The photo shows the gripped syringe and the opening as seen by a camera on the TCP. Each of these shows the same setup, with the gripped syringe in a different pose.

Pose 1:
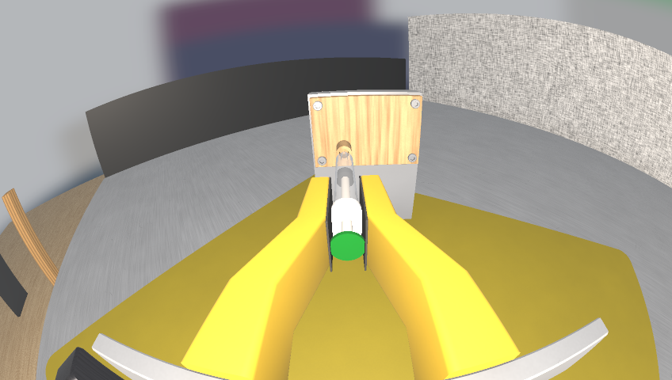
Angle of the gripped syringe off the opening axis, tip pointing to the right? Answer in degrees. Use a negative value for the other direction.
0
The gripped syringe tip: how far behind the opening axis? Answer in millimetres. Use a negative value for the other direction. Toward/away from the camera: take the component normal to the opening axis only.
0
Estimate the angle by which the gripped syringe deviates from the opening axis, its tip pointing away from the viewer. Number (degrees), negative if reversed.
0
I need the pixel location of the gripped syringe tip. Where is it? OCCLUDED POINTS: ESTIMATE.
(344, 153)

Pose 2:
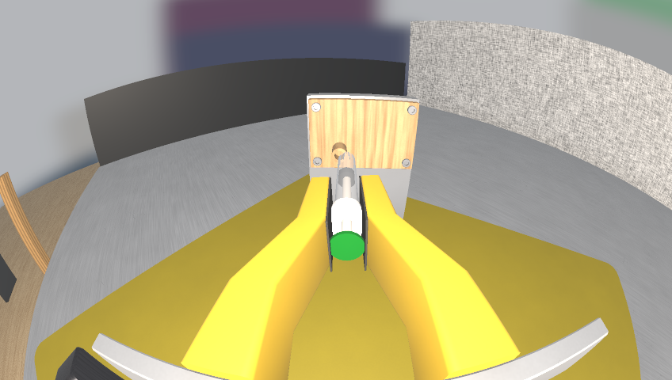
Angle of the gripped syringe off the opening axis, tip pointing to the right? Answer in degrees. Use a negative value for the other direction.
1
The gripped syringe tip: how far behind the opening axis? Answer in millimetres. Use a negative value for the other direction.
-2
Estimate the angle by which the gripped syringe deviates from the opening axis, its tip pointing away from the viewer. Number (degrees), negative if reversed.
0
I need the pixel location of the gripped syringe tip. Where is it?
(346, 154)

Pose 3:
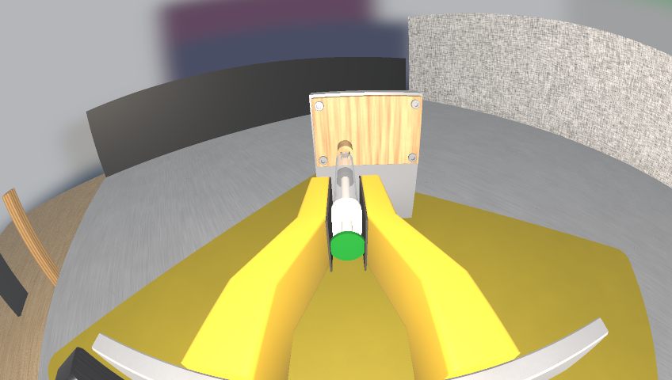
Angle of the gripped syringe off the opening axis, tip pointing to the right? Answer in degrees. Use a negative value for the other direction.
0
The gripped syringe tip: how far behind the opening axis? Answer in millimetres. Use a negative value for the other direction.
-1
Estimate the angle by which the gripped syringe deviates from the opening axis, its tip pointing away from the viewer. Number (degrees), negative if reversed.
0
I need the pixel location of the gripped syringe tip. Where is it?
(344, 153)

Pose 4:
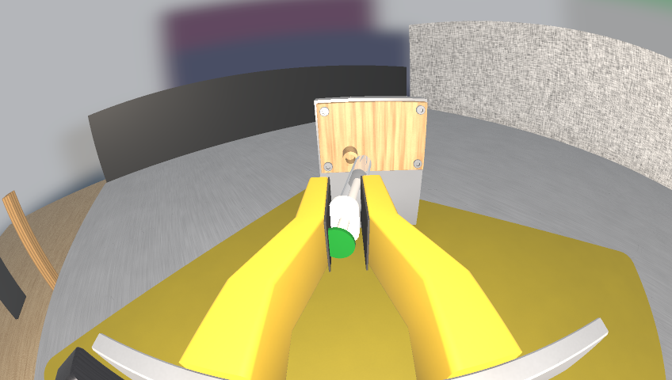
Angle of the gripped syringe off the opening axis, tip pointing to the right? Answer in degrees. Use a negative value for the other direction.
11
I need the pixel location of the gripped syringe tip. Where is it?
(364, 157)

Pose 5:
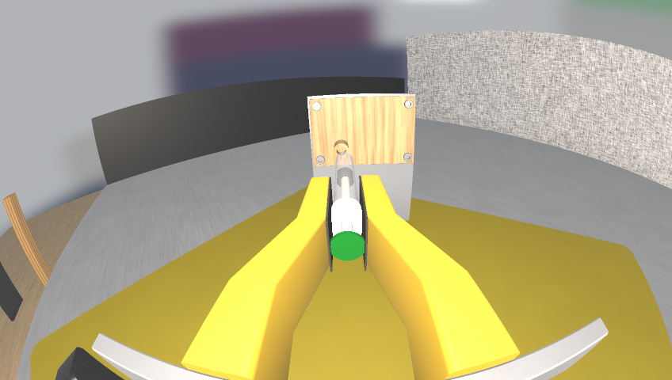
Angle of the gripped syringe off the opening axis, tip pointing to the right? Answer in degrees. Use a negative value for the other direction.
0
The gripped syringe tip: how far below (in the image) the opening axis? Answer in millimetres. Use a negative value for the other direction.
0
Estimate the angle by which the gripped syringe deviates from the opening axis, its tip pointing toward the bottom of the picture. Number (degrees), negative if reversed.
-5
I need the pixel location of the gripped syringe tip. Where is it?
(344, 153)
